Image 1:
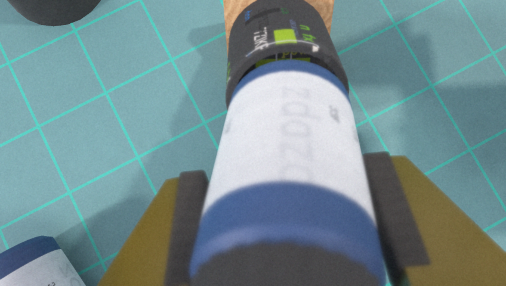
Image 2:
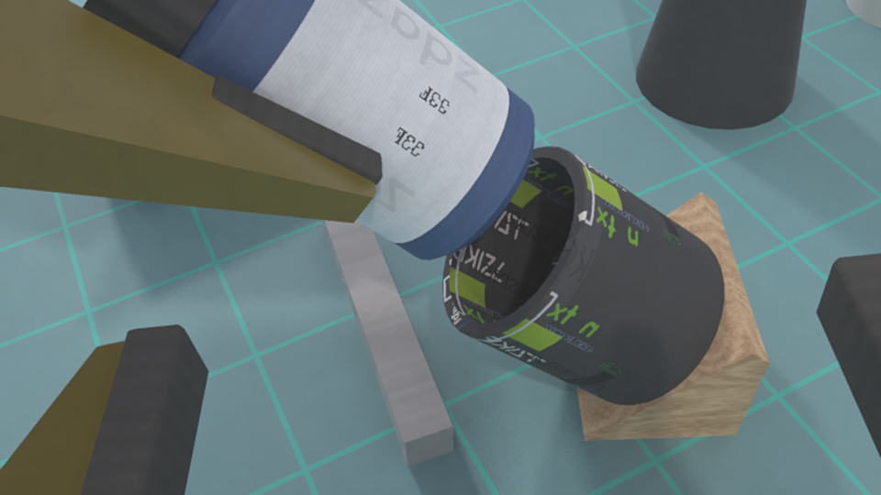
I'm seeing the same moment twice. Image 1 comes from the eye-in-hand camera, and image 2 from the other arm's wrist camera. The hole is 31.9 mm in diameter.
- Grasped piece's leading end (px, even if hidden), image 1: [289, 109]
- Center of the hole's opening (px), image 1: [287, 100]
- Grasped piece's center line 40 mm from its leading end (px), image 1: [286, 241]
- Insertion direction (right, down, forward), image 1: [-0.03, -0.66, 0.75]
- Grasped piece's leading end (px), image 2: [476, 184]
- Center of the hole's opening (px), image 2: [507, 238]
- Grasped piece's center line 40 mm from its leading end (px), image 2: [271, 37]
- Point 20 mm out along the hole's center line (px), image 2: [418, 187]
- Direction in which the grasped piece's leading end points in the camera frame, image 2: [0.76, 0.50, 0.42]
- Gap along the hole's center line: 12.3 mm
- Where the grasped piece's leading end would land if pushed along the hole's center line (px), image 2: [530, 216]
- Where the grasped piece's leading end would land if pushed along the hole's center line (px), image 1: [285, 84]
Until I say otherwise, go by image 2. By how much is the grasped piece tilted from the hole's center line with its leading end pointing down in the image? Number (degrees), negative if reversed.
5
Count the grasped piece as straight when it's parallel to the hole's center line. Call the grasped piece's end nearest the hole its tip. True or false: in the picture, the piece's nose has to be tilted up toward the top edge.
True
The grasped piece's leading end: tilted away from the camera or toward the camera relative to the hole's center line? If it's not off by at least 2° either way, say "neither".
Toward
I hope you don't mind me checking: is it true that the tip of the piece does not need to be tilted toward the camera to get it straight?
Yes
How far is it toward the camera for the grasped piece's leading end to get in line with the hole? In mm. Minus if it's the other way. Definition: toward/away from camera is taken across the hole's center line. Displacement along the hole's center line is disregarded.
-2.8
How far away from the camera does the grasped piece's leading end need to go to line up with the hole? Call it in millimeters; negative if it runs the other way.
2.8
